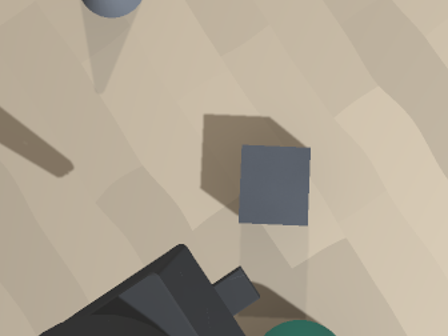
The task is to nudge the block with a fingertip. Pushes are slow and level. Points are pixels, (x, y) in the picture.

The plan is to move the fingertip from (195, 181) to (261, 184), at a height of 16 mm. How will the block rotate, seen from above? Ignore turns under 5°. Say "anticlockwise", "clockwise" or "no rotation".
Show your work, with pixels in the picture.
In the picture, it goes mostly right.
The center of mass is at (274, 184).
The push's line passes through the center of mass.
Pushing right, through the center of mass, slides it with almost no turn.
Answer: no rotation
